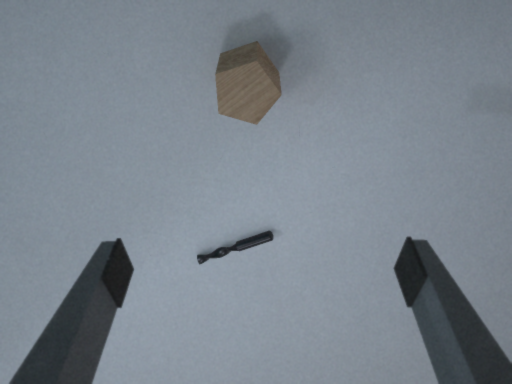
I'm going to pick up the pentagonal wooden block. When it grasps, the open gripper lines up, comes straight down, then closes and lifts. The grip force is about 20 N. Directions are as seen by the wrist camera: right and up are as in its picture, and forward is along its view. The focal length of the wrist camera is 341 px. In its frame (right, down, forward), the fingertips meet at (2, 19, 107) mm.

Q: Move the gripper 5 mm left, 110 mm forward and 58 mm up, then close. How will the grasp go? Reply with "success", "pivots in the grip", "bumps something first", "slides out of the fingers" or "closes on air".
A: closes on air

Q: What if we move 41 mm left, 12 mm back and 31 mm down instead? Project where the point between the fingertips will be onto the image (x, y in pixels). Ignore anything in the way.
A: (115, 373)

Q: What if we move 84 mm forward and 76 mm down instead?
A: (259, 362)

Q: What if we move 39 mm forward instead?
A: (261, 236)

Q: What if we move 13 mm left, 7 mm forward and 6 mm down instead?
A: (224, 266)
